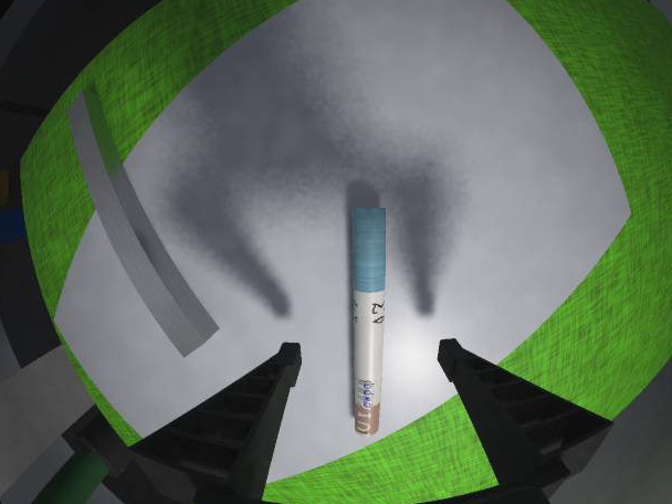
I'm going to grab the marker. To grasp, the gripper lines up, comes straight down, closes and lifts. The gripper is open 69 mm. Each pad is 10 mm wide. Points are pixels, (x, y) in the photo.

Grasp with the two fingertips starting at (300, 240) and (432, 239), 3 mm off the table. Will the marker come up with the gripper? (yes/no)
yes
